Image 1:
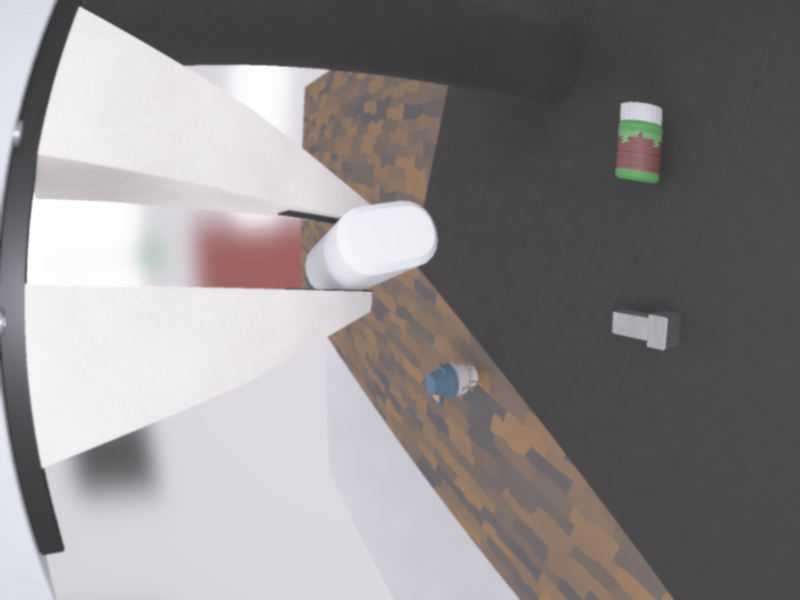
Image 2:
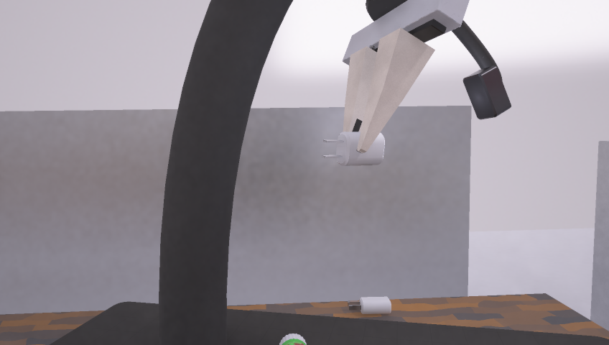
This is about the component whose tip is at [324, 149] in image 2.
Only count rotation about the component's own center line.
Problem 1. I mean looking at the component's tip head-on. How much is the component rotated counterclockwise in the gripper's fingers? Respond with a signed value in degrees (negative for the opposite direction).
-13
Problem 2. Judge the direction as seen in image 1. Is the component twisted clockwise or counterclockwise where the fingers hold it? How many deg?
13° counterclockwise
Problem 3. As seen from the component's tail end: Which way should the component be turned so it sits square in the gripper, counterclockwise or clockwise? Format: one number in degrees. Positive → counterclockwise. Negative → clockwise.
-13
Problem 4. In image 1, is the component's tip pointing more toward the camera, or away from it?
away
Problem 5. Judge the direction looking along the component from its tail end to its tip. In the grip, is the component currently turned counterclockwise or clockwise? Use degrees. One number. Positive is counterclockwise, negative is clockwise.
13
